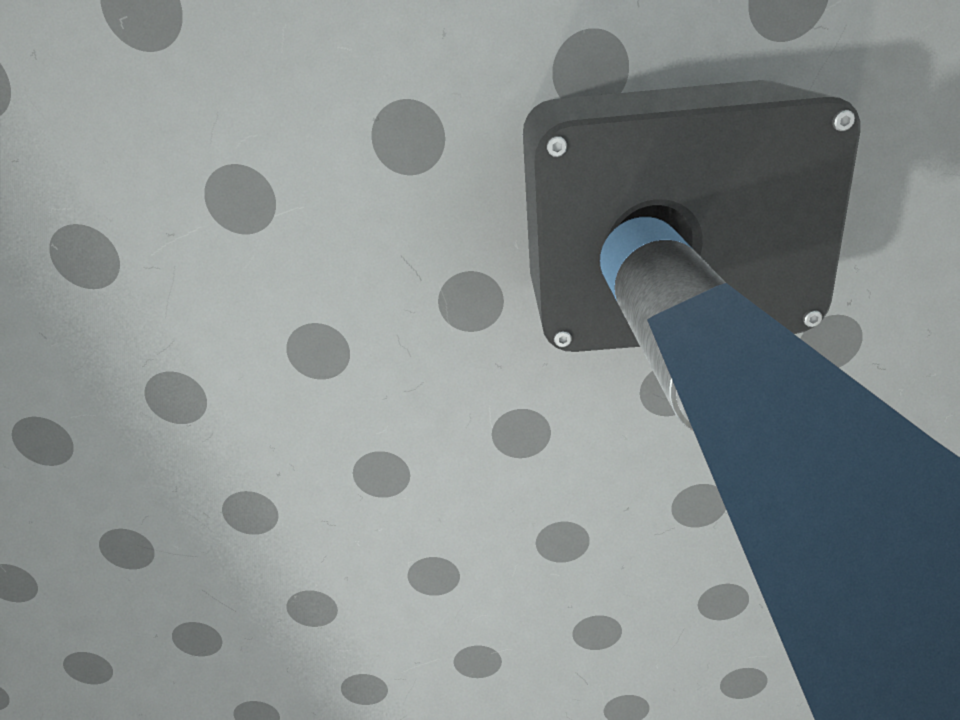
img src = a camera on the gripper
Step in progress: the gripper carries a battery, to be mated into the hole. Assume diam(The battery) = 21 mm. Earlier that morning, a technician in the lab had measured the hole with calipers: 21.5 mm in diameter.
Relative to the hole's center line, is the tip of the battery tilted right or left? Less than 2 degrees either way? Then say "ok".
ok

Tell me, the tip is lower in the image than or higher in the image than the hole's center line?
Lower

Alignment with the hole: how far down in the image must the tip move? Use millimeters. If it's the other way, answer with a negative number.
-2

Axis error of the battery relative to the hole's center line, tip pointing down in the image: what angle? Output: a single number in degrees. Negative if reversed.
1

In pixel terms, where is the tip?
x=640, y=256

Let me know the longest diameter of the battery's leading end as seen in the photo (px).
84 px

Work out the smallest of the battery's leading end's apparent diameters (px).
74 px

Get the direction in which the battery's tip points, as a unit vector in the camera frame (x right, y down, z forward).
[0.00, -0.44, 0.90]

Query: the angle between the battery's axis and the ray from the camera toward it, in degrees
22 degrees

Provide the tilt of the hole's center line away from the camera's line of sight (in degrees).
24 degrees

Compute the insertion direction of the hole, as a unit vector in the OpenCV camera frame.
[-0.01, -0.46, 0.89]

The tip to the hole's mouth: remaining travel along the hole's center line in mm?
3 mm

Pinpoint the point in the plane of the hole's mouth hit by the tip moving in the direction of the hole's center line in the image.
x=637, y=253

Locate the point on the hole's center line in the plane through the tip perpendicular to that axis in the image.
x=656, y=251
